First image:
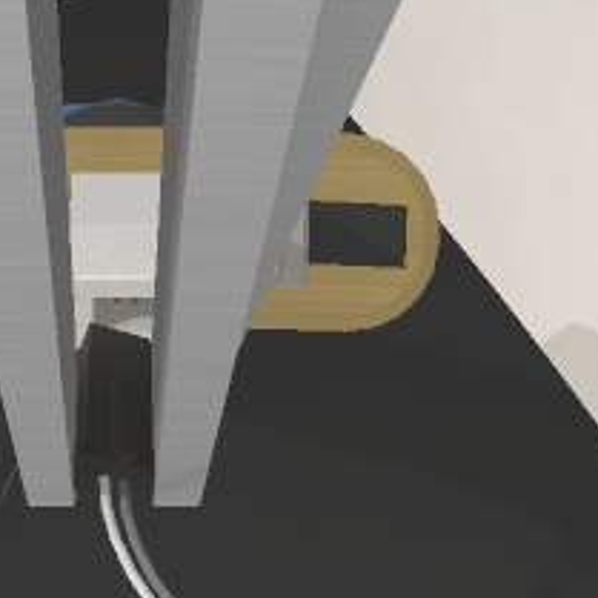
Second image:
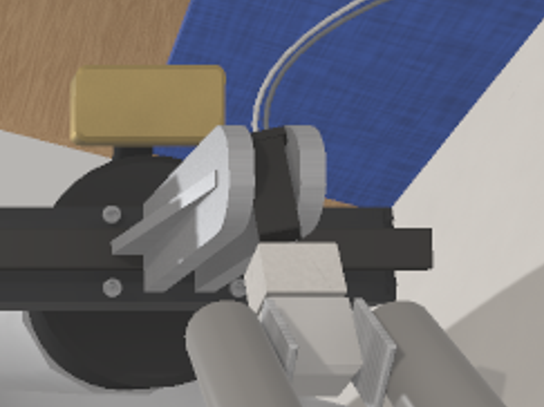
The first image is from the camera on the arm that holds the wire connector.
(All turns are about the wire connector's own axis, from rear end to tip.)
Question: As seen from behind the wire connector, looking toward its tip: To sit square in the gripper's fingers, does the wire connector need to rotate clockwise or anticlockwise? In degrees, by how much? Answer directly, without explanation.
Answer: Anticlockwise, 19°
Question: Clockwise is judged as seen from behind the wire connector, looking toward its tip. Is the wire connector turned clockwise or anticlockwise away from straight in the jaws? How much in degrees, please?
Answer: Clockwise, 19°
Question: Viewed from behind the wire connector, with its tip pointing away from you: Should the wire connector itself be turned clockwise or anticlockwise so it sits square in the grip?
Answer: Anticlockwise
